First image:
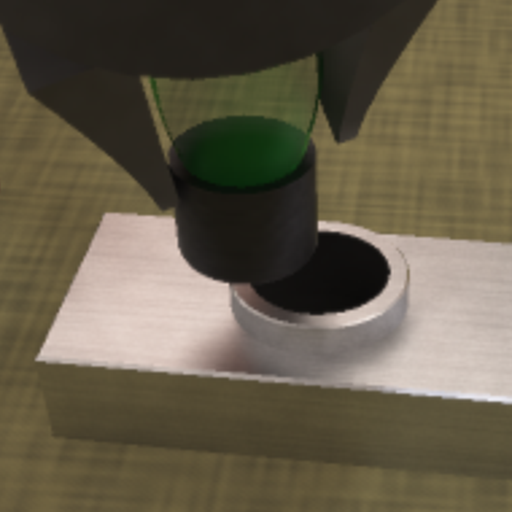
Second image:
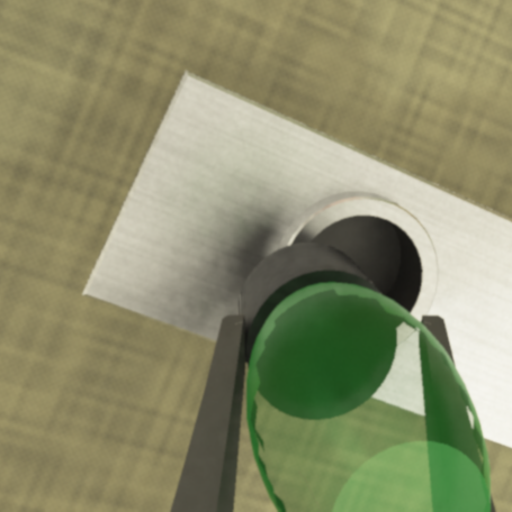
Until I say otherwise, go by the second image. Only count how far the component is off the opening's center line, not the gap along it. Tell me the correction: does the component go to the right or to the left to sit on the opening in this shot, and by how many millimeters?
To the right, 12.1 millimeters

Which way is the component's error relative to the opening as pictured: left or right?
Left

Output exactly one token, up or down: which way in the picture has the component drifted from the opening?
down
